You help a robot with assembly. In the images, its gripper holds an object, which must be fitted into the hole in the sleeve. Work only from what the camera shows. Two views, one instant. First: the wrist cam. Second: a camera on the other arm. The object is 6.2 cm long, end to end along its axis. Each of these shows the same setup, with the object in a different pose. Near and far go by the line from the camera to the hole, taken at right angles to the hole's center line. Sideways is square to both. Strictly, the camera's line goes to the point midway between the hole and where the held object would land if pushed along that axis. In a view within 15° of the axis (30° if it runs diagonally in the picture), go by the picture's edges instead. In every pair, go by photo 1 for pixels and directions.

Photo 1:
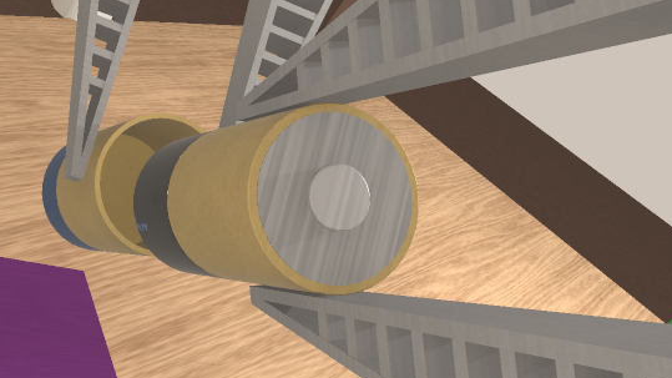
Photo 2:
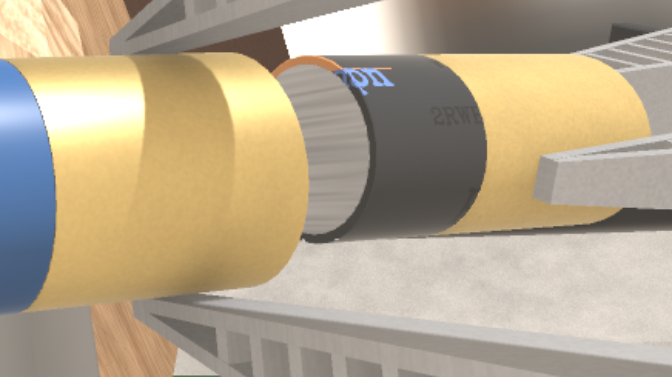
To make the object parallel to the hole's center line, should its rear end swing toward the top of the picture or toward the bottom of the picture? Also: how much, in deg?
0°
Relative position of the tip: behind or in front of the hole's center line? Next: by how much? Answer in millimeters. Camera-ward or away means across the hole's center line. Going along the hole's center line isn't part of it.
Behind, 0.3 mm
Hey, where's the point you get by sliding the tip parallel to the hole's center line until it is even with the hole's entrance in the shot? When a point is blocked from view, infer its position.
(166, 206)

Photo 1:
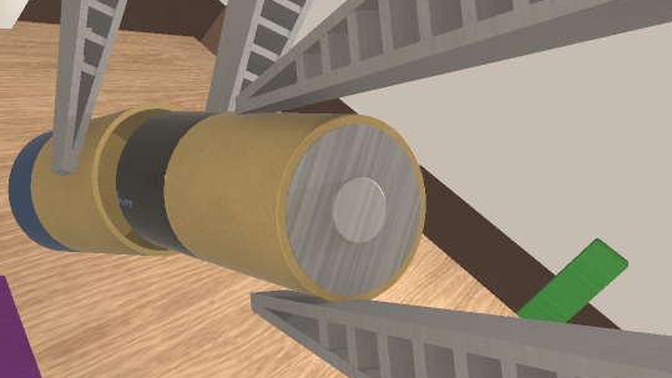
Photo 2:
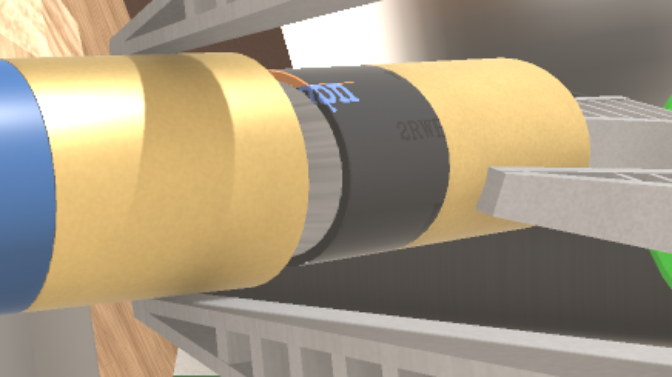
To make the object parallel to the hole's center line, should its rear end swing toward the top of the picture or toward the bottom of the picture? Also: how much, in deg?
Up, 8°
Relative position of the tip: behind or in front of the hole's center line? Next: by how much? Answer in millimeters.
In front, 0.6 mm
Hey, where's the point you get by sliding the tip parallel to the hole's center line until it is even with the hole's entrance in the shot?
(159, 181)

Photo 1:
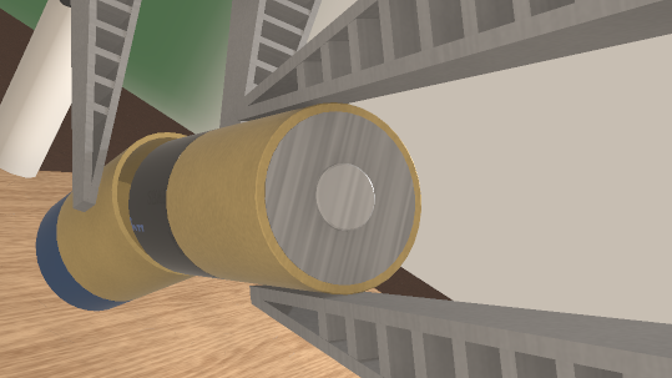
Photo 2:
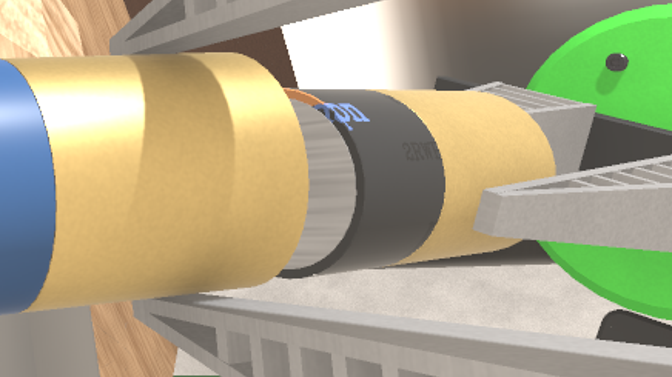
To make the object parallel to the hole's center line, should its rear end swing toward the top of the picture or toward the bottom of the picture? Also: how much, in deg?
Up, 10°
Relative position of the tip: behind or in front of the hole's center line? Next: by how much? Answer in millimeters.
In front, 6.3 mm
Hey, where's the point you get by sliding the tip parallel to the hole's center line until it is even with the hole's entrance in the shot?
(165, 219)

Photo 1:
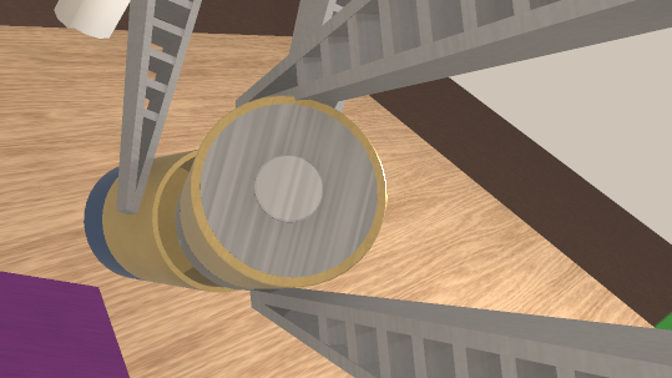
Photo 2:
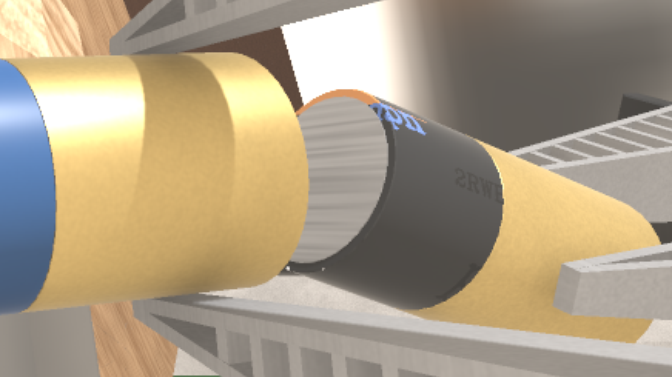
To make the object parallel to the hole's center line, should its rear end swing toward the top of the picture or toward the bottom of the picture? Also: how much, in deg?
Down, 5°
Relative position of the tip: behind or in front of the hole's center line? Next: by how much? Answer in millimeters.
In front, 2.9 mm
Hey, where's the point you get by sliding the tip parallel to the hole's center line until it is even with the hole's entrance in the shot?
(209, 221)
